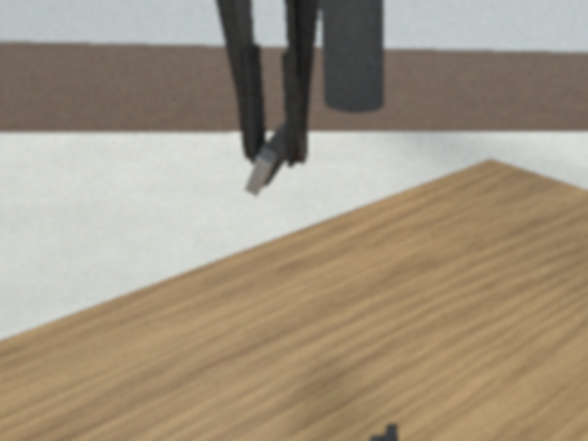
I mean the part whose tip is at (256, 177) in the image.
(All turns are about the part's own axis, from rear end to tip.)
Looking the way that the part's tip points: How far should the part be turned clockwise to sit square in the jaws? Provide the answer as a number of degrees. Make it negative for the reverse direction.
26
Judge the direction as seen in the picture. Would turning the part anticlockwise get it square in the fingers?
yes
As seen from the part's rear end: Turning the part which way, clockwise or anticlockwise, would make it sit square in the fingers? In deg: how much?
clockwise, 26 degrees
